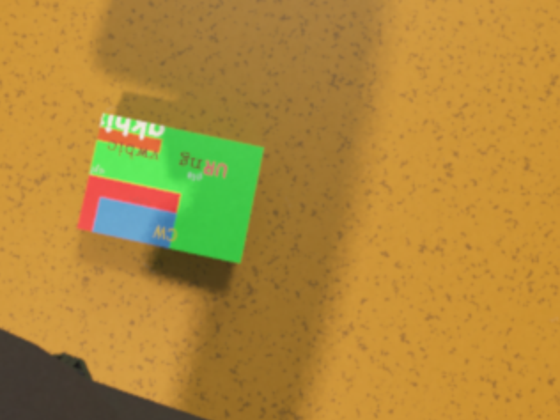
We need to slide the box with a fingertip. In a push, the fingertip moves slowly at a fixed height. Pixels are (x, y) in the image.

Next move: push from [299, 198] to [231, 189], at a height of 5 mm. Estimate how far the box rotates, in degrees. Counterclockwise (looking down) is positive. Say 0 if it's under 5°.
0
